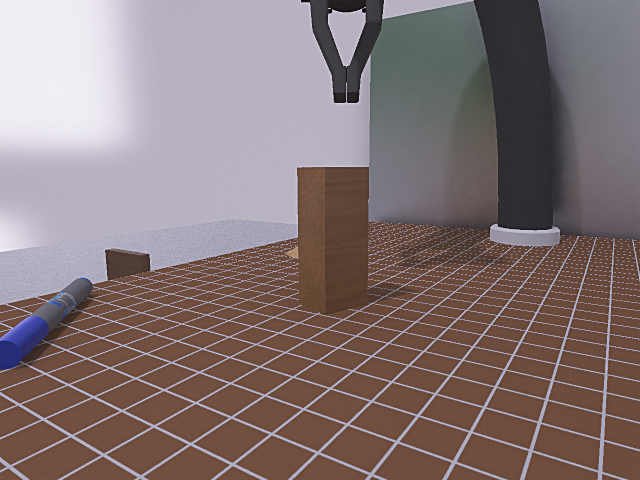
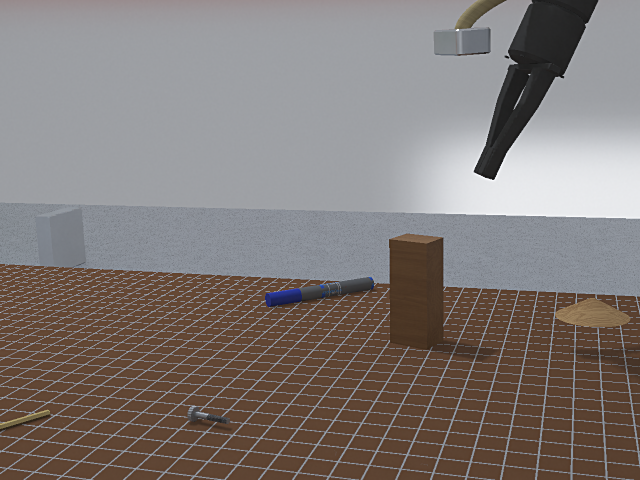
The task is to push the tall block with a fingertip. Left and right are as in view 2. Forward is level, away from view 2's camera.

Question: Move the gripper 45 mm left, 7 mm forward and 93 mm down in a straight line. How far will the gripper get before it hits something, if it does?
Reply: About 78 mm
